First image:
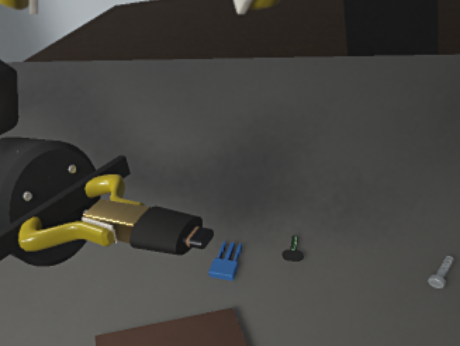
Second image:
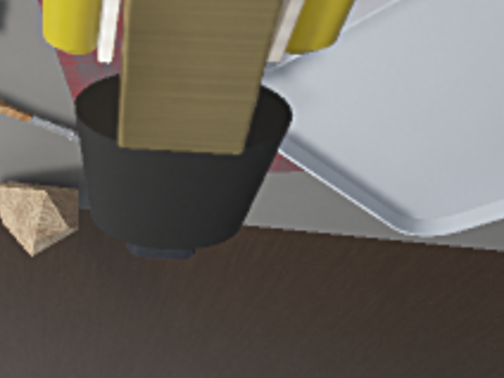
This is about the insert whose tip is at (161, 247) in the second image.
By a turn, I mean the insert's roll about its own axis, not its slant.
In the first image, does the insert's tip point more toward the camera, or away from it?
Toward

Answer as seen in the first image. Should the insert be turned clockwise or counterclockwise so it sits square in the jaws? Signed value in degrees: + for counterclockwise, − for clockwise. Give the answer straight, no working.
-8
